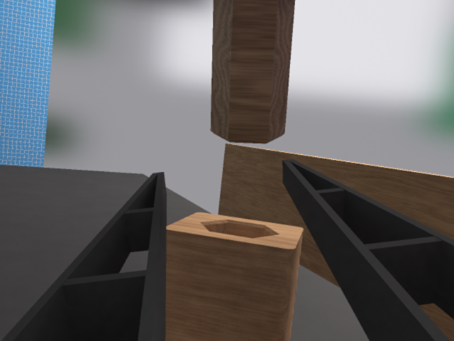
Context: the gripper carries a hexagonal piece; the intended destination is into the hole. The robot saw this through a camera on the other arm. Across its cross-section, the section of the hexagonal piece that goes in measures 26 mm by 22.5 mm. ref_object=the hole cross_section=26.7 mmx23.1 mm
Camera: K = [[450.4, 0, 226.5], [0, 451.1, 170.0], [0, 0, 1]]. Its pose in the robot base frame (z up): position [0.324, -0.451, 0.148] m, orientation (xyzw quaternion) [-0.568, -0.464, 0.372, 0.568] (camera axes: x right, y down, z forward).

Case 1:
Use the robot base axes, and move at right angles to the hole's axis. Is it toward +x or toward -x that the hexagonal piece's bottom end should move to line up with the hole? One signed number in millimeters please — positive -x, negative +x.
-2.0
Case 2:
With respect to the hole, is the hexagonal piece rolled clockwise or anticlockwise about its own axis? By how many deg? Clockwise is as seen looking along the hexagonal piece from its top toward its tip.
13 deg anticlockwise
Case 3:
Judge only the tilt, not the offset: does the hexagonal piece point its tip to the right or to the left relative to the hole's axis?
Right
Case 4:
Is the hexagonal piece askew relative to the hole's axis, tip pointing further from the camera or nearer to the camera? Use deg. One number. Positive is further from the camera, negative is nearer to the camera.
15
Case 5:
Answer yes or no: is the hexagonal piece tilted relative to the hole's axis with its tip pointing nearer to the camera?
No
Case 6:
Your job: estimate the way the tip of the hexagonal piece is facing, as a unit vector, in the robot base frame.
[-0.23, 0.14, -0.96]
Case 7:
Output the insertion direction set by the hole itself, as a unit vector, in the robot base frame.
[0.00, 0.00, -1.00]
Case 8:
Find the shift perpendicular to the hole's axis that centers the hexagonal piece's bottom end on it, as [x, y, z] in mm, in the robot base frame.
[2.0, -0.1, 0.0]
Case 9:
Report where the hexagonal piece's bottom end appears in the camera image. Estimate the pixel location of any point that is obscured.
(247, 135)
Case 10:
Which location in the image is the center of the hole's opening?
(238, 228)
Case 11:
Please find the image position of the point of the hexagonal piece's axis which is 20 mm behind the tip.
(250, 77)
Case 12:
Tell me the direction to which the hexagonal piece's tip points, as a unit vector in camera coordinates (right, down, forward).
[-0.03, 0.94, 0.34]
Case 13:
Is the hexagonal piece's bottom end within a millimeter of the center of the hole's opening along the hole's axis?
No
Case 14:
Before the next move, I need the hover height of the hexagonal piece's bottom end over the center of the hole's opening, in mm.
32.7
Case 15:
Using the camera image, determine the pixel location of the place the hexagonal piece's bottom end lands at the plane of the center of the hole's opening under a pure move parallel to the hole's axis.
(237, 226)
